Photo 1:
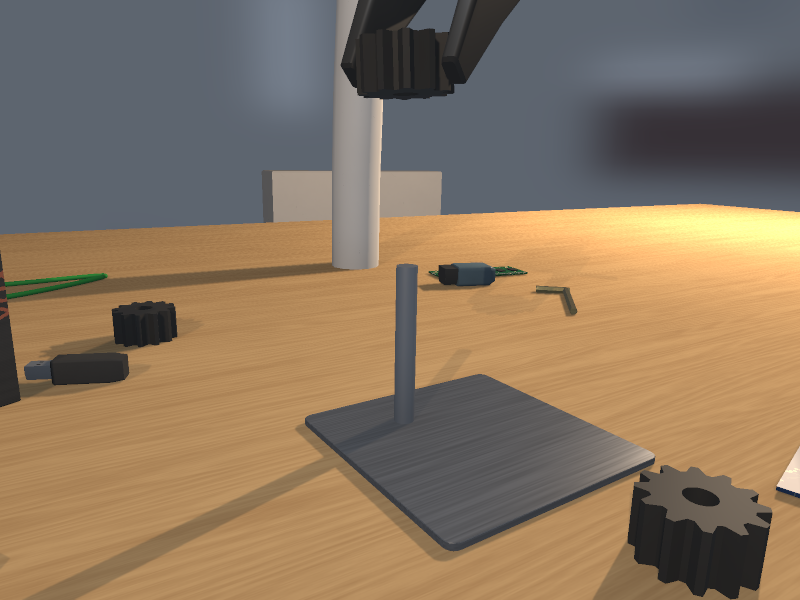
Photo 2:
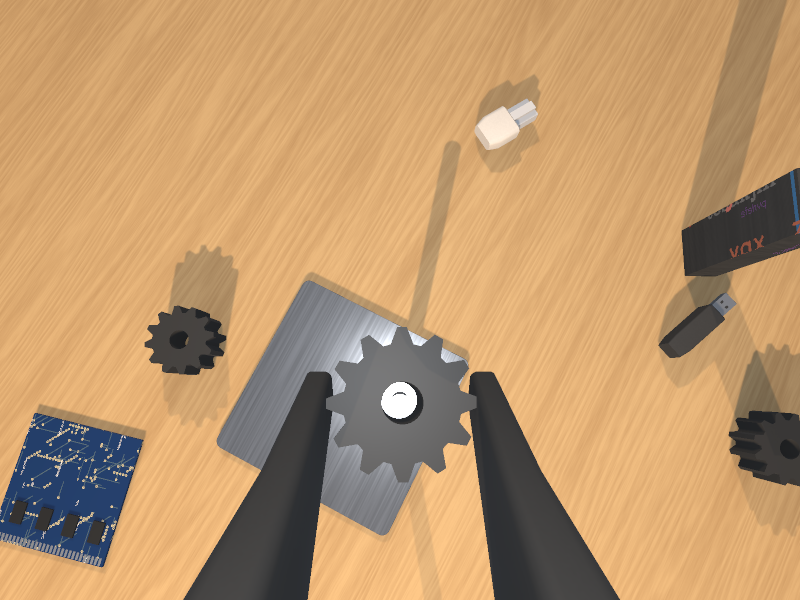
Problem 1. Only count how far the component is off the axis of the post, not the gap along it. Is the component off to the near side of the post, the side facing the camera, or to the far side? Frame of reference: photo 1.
near
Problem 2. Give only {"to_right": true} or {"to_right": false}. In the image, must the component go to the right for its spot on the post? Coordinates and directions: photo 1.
{"to_right": true}
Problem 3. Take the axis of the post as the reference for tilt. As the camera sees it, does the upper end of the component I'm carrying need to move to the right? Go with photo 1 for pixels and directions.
Yes
